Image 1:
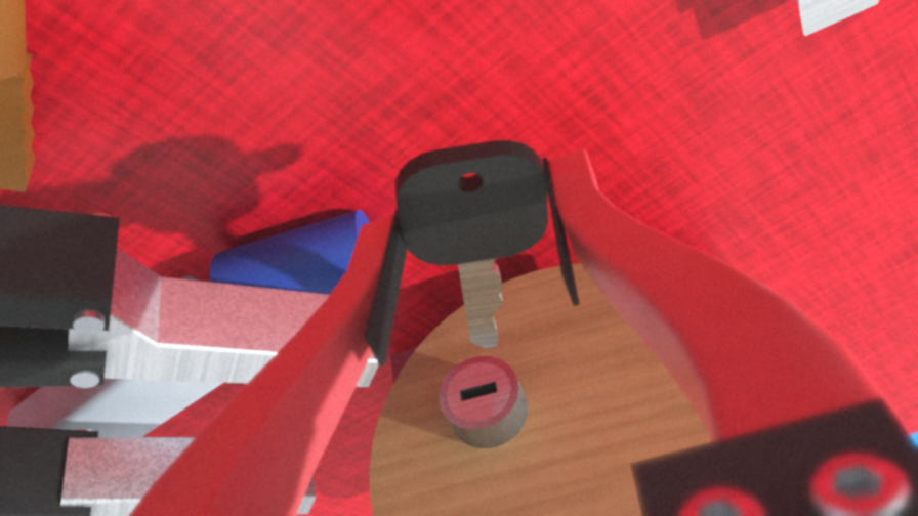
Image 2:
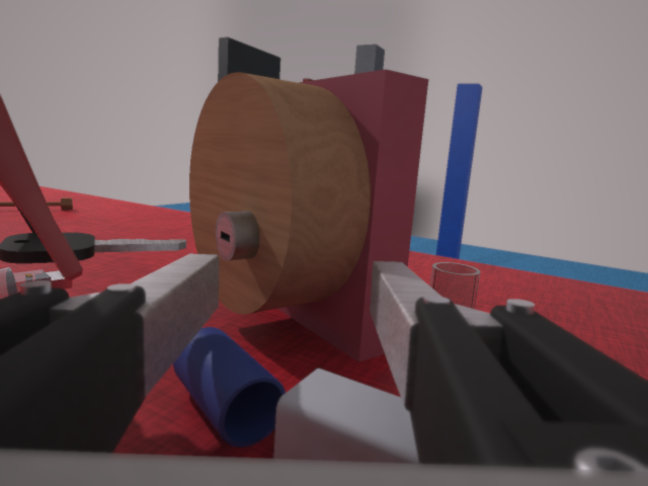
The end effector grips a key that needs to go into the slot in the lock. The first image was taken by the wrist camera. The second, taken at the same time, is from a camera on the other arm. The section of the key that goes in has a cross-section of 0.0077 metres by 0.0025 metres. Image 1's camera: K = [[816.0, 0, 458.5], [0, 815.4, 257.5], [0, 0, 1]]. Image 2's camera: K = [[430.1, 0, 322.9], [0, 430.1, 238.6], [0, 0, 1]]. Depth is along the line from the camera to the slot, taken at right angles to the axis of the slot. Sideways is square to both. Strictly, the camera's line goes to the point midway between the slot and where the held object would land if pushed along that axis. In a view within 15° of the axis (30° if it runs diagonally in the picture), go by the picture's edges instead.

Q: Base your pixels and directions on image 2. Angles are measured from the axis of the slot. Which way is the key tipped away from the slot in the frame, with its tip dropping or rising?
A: dropping
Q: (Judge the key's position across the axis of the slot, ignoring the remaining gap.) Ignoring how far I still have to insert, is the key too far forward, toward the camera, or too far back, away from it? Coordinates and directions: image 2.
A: It's too far back.
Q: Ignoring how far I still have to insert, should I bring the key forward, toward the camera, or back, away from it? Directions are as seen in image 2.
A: I should bring it forward.
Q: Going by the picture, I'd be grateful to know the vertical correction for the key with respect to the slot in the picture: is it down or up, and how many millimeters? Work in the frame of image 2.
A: Up, 1.6 mm
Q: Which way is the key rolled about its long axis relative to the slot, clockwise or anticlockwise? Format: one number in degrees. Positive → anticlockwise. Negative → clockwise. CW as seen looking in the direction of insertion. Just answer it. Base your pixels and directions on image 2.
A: -1
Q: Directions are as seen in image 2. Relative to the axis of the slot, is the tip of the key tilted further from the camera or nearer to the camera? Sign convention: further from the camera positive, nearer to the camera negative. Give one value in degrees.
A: -9
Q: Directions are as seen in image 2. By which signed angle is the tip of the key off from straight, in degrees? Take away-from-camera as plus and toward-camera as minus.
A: -9°
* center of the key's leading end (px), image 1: (489, 342)
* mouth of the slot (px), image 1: (478, 391)
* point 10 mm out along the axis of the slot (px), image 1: (466, 367)
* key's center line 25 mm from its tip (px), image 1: (480, 263)
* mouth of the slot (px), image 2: (225, 236)
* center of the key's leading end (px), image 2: (185, 243)
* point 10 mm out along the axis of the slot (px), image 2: (197, 238)
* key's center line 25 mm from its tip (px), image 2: (104, 245)
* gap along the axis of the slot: 11.7 mm
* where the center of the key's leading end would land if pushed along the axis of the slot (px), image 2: (218, 241)
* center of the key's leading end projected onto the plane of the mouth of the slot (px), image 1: (503, 371)
